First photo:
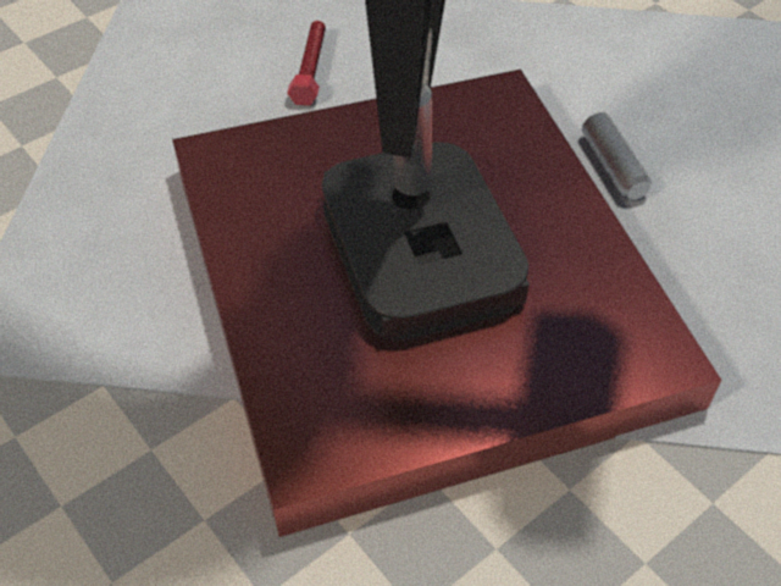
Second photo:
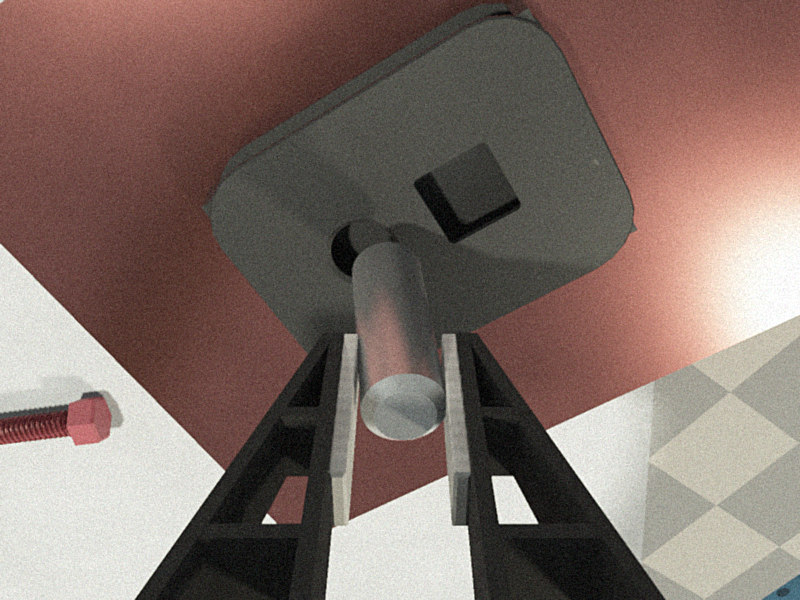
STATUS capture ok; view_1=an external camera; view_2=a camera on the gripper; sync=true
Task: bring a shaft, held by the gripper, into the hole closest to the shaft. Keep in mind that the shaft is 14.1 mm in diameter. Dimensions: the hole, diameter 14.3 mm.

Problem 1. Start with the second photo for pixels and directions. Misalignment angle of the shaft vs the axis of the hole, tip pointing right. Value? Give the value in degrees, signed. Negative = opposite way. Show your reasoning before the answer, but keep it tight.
Tip at [385, 267]
30 mm back along its center line: [397, 355]
If it were straight, that would be at [388, 350]
The difference has a component of 8.8 px right
At about 5.72 px/mm, that's 8.8 / 5.72 = 1.5 mm
Its rear end leans asin(1.5 / 30) = 3° that way, so its tip points left
Answer: -3
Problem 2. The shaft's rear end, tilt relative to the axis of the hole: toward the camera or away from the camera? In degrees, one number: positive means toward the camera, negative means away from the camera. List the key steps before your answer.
If it were straight, the shaft would be seen about 29° from end-on
It's seen about 31° from end-on
Its rear end leans 31 - 29 = 2° away from the camera, so its tip points toward the camera
Answer: -2
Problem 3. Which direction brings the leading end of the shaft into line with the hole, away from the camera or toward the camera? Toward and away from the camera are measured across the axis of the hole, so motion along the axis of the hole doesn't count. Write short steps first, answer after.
The second photo: tip at [385, 267], hole at [363, 252]
The first photo: tip at [413, 185], hole at [410, 194]
Let g be the gap along the axis, d the offset away from the second photo's camera, and s the offset to the right in the second photo
s ≈ 4.8 mm
In the second photo it looks 2.8 mm out along the axis: 0.47 g + 0.88 d - 0.03 s = 2.8
In the first photo it looks 3.6 mm out along the axis: 0.71 g + 0.14 d - 0.69 s = 3.6
Solving: g = 10.1 mm, d = -2.1 mm
Answer: Away
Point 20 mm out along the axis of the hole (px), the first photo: [411, 155]
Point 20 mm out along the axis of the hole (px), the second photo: [362, 300]
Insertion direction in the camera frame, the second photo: [-0.03, -0.52, 0.85]
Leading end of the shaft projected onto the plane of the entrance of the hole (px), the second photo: [385, 244]
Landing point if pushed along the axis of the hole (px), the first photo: [412, 204]
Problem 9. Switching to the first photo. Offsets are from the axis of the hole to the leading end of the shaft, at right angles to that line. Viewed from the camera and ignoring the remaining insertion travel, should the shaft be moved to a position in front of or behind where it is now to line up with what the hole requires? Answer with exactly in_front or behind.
behind
